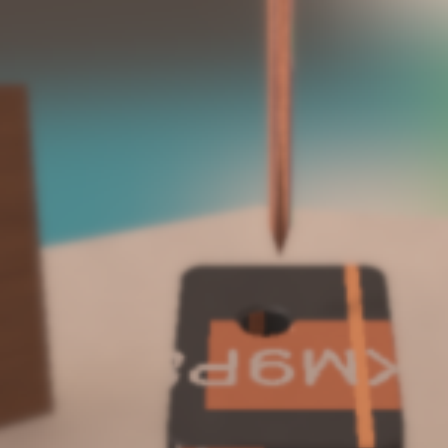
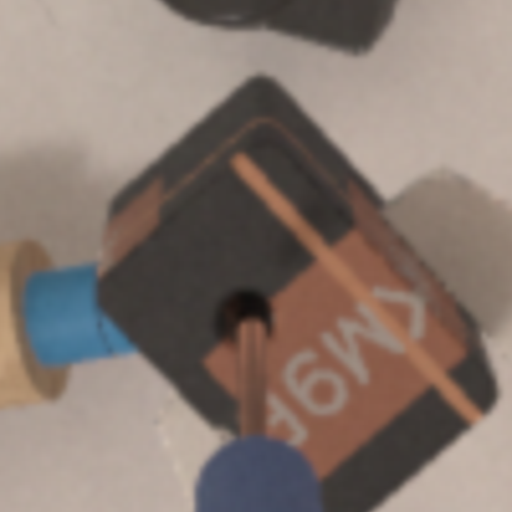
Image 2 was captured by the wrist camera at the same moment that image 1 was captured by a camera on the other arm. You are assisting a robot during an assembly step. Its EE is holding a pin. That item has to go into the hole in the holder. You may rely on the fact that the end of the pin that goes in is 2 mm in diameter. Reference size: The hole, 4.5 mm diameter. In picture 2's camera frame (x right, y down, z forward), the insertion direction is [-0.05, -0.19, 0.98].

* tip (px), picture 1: (279, 255)
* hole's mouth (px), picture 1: (265, 320)
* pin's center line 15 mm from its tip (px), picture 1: (280, 95)
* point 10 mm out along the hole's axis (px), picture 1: (265, 219)
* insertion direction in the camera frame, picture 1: [-0.02, 0.88, 0.48]
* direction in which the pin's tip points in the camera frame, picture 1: [-0.02, 0.88, 0.48]
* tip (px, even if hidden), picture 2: (251, 321)
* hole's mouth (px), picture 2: (246, 320)
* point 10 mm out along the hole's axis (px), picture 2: (247, 356)
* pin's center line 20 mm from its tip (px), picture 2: (253, 400)
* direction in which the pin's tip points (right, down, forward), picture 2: [-0.05, -0.19, 0.98]
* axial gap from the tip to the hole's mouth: 6 mm
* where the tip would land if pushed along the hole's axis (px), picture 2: (250, 301)
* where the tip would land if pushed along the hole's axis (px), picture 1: (279, 314)
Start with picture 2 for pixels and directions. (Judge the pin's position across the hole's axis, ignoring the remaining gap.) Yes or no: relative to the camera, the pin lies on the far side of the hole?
No
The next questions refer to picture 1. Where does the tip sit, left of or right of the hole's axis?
right
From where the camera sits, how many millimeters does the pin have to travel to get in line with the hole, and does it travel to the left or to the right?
1 mm, to the left
